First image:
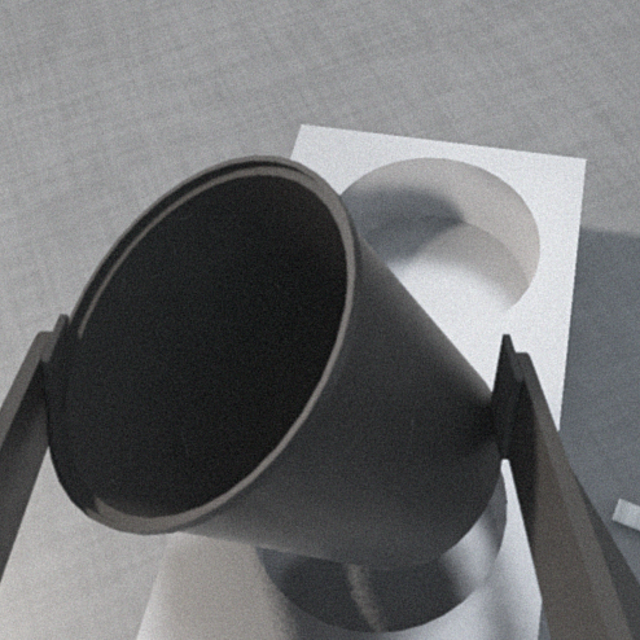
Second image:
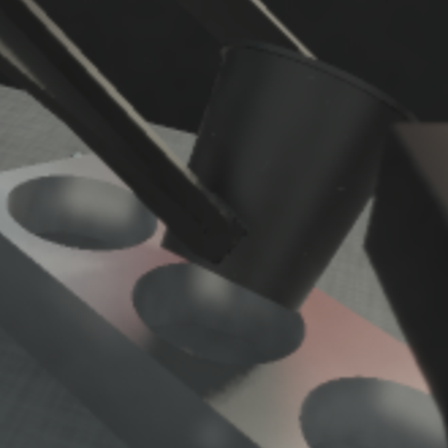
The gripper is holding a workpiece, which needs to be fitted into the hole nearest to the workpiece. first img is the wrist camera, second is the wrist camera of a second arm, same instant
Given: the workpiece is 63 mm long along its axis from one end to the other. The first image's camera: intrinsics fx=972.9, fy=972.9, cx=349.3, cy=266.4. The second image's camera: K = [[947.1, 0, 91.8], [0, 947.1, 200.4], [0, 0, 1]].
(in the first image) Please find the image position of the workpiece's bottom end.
x=402, y=455
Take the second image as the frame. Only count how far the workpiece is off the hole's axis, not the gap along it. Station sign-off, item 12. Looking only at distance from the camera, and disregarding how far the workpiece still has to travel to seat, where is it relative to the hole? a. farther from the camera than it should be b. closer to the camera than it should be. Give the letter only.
b
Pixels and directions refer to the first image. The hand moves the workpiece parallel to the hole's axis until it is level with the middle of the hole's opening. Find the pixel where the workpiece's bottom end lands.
x=403, y=484
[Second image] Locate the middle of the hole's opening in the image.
x=218, y=309
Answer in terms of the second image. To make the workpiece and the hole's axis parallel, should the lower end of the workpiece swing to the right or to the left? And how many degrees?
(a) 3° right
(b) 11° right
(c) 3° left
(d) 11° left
b
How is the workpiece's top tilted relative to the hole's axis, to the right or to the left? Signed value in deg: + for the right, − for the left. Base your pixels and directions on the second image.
11
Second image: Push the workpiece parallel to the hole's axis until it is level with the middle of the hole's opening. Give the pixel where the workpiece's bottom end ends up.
x=216, y=320
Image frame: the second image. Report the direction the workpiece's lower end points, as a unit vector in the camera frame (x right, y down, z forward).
[-0.43, 0.90, -0.01]
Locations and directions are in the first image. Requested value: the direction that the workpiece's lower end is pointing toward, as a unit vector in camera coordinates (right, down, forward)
[0.57, 0.45, 0.69]
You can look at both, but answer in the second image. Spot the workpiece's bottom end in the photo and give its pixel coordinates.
x=227, y=279
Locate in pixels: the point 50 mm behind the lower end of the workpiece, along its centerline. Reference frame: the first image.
x=241, y=360
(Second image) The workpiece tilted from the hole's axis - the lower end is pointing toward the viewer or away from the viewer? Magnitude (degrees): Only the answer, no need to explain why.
Toward, 30°
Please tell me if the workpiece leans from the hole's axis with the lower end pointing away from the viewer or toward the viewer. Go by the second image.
Toward
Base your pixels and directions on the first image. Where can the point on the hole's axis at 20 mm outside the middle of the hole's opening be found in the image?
x=373, y=460
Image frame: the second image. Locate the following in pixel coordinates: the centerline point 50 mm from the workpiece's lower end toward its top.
x=300, y=127
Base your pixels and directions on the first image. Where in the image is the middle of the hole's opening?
x=376, y=498
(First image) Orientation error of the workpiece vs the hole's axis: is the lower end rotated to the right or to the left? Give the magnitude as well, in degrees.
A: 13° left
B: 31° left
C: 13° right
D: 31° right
D
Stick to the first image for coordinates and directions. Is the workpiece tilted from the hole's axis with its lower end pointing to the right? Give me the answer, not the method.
Yes
